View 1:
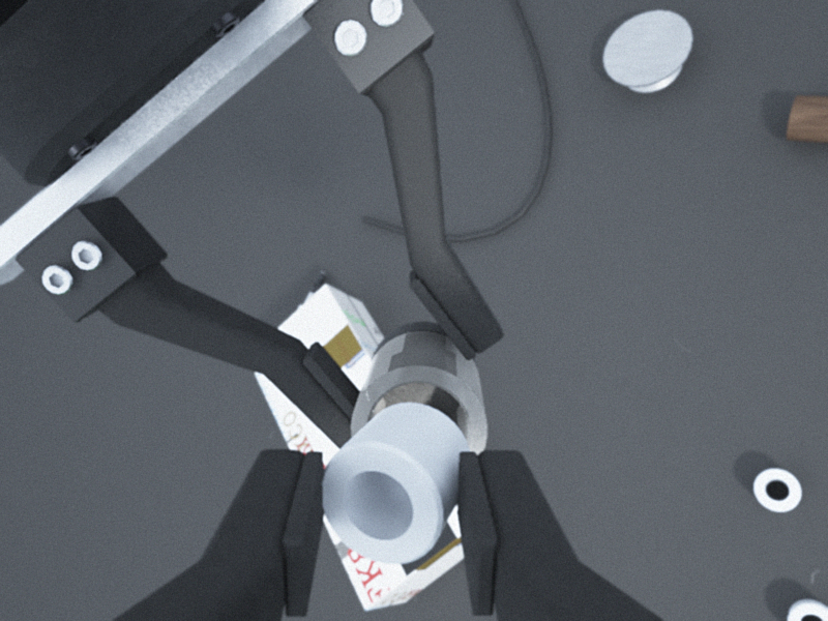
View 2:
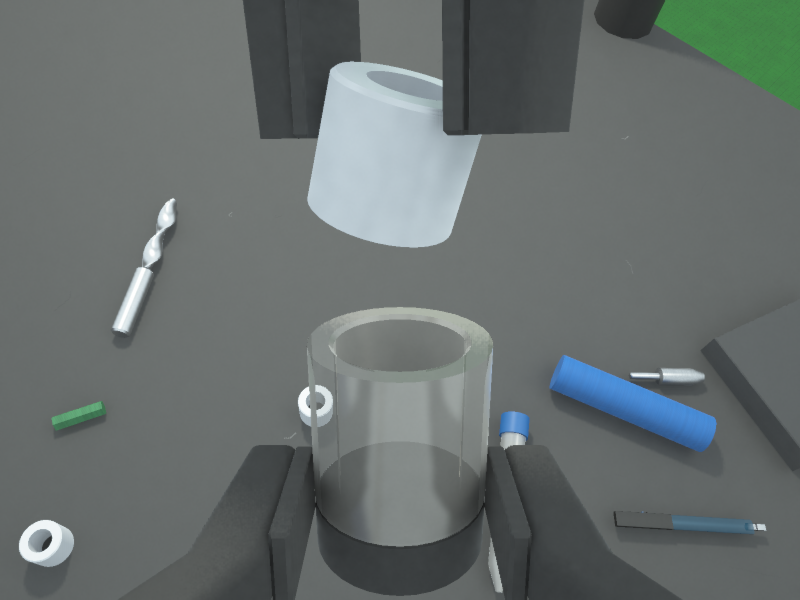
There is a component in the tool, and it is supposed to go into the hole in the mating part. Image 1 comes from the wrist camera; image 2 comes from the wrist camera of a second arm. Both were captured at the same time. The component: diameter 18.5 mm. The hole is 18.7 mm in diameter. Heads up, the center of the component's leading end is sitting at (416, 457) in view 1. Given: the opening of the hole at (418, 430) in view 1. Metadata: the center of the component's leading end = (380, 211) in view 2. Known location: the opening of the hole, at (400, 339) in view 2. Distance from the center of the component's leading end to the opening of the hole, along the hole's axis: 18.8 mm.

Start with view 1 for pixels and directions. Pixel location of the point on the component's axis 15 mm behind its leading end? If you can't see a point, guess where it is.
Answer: (379, 503)

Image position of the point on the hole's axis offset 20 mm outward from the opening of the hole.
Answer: (414, 482)

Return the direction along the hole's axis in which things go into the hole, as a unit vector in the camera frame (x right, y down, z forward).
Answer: [0.04, -0.23, 0.97]

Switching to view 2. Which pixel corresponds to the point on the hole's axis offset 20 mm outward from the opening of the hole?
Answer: (400, 197)

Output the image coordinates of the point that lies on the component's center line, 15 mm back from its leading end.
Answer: (409, 92)

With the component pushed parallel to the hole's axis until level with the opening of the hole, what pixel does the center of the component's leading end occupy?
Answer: (382, 348)

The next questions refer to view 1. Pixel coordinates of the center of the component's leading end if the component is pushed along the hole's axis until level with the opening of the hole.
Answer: (420, 412)

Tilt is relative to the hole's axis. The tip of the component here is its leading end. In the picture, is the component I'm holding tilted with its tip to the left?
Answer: No

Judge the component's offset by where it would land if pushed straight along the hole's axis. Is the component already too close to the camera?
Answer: Yes

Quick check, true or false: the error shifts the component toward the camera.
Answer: True

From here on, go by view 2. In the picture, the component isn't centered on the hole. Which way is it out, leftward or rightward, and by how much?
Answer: Leftward, 2 mm

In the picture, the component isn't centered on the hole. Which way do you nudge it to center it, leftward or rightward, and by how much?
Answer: Rightward, 2 mm

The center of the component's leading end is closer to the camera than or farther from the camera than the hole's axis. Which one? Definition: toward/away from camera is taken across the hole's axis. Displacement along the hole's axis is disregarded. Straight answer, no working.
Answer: Closer
